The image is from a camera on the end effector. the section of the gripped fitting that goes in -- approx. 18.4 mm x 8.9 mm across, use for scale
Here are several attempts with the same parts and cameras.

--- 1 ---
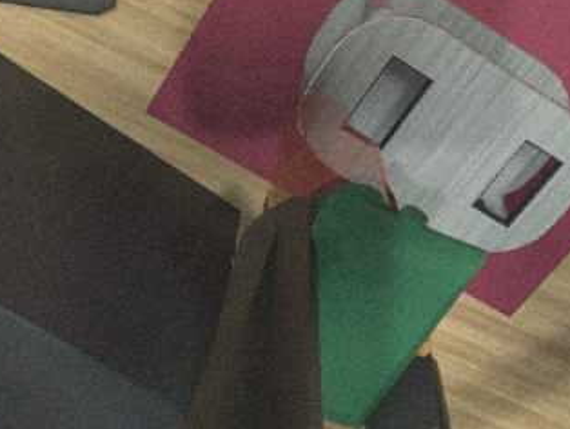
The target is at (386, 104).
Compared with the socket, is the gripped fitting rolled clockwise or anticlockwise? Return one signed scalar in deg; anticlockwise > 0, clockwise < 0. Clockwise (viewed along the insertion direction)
5
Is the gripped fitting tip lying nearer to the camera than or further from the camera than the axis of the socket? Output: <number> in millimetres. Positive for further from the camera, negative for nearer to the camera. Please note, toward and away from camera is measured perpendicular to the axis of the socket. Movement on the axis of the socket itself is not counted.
2
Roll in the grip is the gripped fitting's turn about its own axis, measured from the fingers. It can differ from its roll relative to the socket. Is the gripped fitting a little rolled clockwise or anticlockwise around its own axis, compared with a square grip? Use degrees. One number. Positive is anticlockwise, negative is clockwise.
27
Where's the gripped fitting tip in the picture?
(308, 130)
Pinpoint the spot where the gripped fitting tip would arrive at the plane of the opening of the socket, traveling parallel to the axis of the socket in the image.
(309, 115)
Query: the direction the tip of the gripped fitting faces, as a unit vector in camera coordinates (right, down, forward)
[-0.13, -0.59, 0.79]

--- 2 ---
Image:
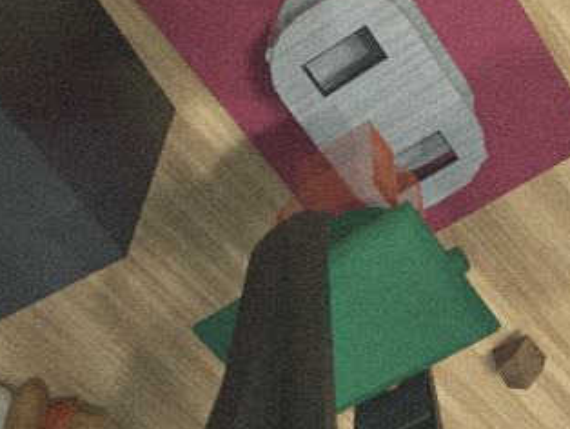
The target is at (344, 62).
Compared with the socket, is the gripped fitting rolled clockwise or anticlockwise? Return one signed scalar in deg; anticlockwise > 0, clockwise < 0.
0
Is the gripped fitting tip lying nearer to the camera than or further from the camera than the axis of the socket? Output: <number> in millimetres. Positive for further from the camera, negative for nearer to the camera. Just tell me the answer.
0
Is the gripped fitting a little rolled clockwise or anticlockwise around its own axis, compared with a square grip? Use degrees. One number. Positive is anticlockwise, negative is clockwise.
0
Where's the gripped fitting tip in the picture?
(345, 156)
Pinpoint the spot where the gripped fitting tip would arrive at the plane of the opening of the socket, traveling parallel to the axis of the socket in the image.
(344, 62)
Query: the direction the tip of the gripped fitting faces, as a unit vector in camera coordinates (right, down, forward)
[0.00, -0.52, 0.85]

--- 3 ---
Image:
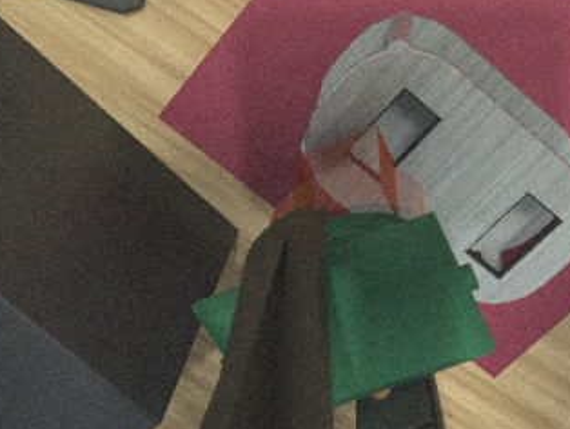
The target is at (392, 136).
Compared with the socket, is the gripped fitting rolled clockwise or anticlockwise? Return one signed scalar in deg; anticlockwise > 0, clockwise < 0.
-26
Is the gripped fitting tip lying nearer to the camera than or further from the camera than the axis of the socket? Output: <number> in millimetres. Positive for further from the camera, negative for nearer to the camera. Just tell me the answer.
5
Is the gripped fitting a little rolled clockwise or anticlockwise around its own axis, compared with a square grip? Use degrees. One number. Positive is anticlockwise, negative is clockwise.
-10
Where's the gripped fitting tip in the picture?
(345, 156)
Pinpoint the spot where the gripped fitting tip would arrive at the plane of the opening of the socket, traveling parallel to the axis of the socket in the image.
(346, 150)
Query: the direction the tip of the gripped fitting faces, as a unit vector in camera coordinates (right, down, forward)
[0.00, -0.52, 0.85]

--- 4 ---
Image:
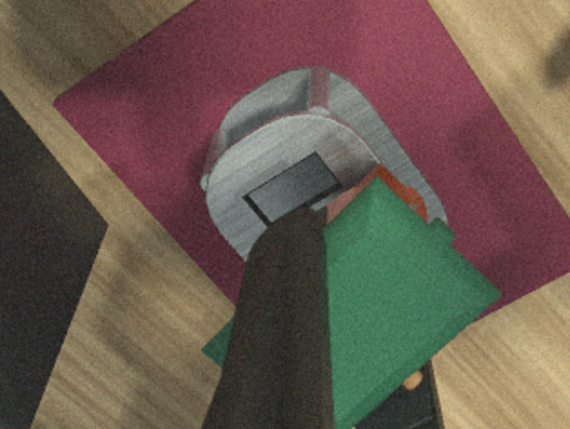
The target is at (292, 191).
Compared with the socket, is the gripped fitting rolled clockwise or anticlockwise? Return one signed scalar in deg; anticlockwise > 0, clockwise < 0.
13
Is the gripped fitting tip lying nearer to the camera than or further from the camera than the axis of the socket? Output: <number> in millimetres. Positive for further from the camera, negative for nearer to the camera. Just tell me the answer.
0
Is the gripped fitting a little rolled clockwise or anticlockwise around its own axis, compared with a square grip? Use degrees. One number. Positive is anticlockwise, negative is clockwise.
12
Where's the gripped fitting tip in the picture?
(365, 204)
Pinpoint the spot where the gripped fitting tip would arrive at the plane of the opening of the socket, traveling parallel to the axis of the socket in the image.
(364, 194)
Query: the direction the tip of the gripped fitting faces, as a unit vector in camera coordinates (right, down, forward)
[0.07, -0.34, 0.94]
